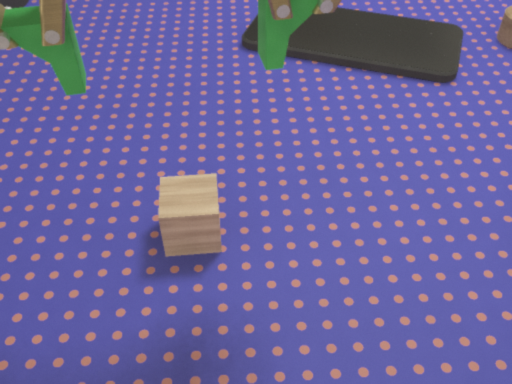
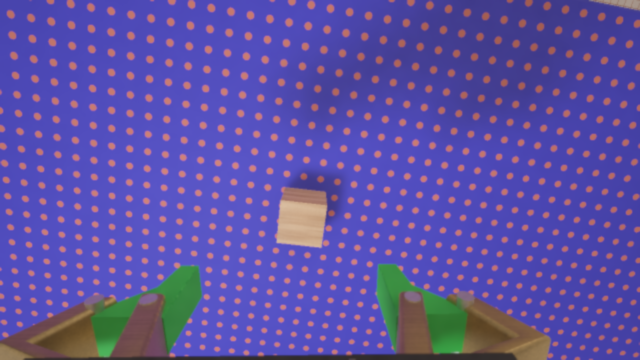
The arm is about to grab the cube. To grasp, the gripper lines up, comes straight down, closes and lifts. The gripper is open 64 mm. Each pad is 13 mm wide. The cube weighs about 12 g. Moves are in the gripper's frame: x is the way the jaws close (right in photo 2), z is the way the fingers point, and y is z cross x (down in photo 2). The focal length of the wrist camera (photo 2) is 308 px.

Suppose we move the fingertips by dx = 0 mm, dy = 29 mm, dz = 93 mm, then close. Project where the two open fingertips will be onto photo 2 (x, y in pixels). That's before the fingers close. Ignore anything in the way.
(255, 240) and (349, 239)

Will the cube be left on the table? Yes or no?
Yes

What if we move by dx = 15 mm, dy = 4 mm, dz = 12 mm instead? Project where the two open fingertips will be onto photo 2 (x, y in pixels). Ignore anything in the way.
(250, 272) and (408, 271)

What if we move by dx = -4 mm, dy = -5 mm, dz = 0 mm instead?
(186, 269) and (365, 268)

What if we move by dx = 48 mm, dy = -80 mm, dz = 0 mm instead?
(335, 44) and (548, 44)

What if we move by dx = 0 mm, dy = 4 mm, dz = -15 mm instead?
(185, 318) and (385, 316)

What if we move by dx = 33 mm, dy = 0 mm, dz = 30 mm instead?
(296, 243) and (435, 242)

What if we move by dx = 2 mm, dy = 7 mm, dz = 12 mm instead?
(217, 279) and (375, 278)

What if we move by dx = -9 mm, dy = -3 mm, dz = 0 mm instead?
(173, 274) and (351, 272)
